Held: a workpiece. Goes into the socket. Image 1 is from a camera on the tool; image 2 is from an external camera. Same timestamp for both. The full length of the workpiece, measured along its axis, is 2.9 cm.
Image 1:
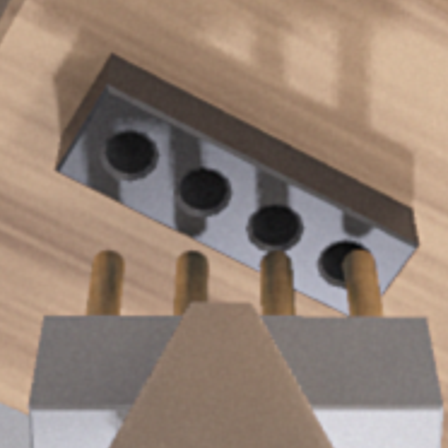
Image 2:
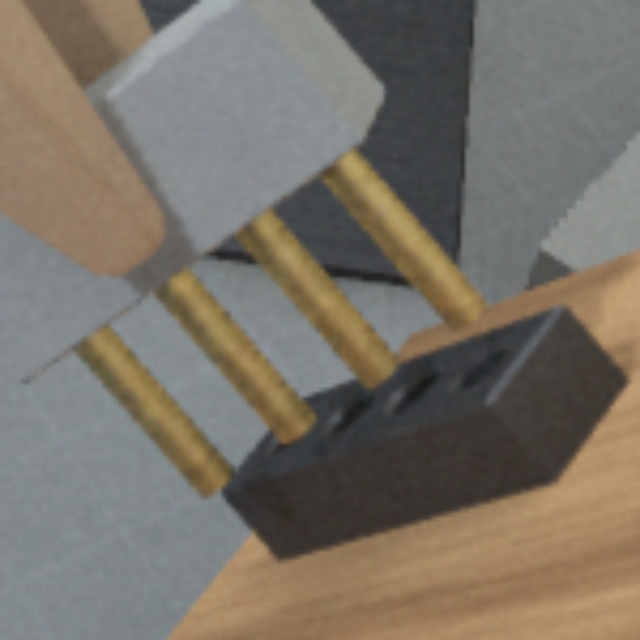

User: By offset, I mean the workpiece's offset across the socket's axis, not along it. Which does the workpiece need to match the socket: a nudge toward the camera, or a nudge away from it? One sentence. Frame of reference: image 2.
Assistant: It needs a nudge away from the camera.

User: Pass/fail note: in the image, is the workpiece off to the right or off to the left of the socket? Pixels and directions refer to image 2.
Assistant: Off to the left

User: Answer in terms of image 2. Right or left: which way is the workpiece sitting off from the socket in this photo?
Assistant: left
